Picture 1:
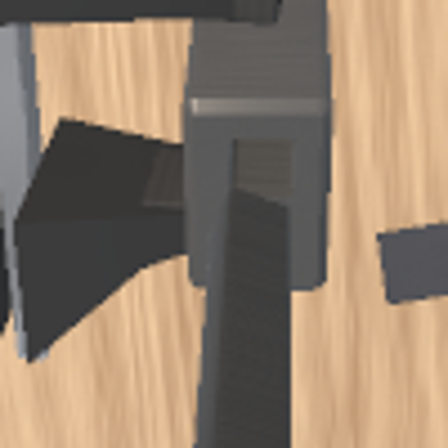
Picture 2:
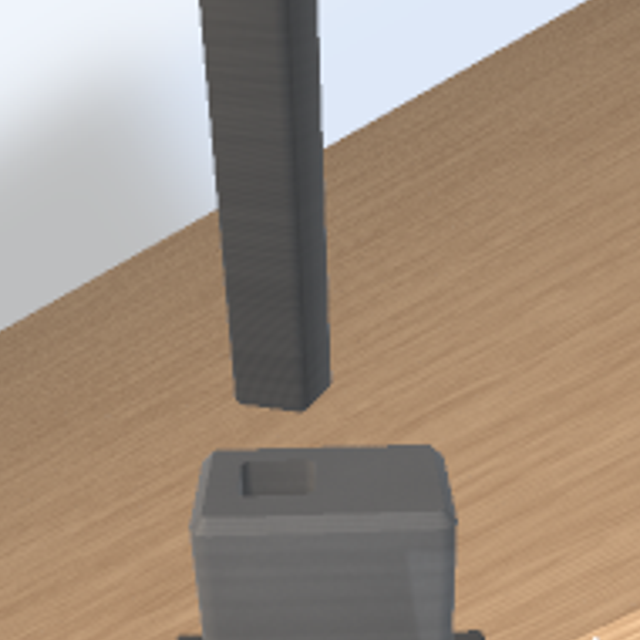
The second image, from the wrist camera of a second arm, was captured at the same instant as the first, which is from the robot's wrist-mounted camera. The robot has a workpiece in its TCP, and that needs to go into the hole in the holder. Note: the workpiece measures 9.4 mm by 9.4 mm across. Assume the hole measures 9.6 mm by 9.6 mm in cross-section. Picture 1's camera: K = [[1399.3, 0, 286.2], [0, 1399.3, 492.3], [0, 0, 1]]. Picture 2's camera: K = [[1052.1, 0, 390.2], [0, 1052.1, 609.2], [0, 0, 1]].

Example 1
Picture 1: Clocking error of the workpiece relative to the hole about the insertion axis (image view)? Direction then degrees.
CW 21 deg

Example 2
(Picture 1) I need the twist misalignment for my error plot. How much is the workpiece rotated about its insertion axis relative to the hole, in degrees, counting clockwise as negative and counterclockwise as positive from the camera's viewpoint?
-21°

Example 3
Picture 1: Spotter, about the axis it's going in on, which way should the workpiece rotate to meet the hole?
Counterclockwise

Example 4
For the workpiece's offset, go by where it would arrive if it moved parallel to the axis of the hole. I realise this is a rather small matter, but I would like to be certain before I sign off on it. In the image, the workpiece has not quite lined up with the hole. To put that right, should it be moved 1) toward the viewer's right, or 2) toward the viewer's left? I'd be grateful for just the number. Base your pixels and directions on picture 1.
1

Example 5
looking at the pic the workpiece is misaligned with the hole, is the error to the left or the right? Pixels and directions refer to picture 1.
to the left

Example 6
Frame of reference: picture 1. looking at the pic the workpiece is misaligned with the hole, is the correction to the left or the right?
to the right

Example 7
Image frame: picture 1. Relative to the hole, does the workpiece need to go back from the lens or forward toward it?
Forward toward the lens, 2 mm.
